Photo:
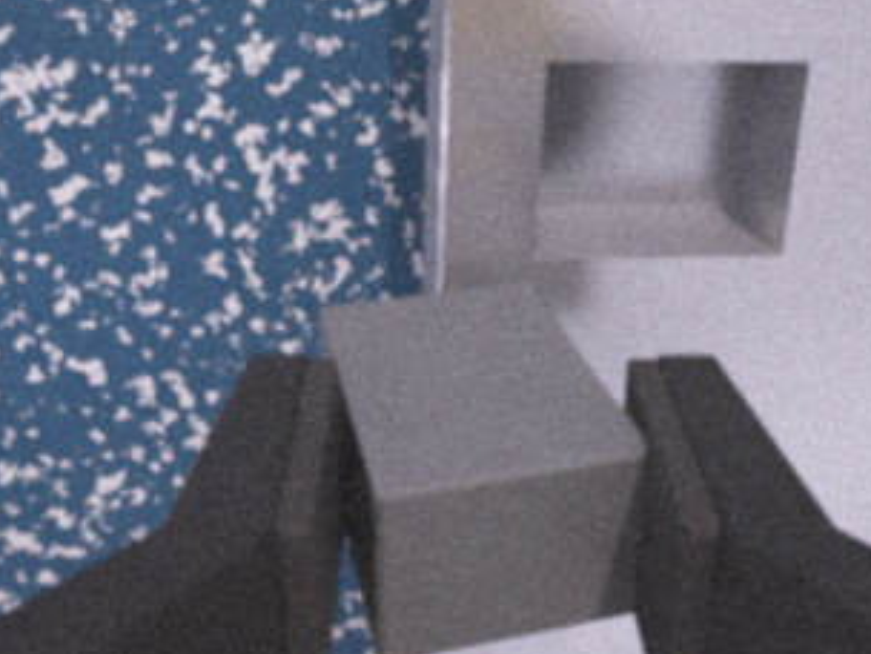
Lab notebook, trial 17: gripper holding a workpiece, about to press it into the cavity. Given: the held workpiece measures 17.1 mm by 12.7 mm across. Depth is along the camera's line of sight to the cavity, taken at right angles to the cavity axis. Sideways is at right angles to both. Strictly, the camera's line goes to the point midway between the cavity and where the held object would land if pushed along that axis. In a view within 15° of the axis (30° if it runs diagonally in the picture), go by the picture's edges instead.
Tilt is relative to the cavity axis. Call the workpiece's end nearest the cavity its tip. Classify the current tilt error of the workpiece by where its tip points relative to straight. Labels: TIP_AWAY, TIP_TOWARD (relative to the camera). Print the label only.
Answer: TIP_TOWARD
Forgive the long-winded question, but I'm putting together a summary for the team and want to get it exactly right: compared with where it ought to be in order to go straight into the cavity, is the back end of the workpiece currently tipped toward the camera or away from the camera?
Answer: Away
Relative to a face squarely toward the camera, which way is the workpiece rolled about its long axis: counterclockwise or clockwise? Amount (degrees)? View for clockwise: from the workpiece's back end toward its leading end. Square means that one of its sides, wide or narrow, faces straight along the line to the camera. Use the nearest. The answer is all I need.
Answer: 21.1 degrees clockwise
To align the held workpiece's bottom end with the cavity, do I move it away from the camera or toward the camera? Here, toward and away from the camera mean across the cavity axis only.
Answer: toward
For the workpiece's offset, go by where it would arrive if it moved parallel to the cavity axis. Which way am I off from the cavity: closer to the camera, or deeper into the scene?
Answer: Deeper into the scene.
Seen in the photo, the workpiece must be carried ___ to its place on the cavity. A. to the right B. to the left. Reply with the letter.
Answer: A
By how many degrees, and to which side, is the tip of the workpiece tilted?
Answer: 8.5° to the left
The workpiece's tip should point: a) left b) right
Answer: b
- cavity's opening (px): (669, 162)
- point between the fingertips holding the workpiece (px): (480, 447)
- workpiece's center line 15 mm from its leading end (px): (478, 478)
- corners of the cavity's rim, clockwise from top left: (546, 61), (810, 61), (782, 255), (534, 259)
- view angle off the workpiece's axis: 34.3 degrees
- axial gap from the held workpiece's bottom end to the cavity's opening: 2.9 mm
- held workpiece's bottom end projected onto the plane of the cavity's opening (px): (422, 343)
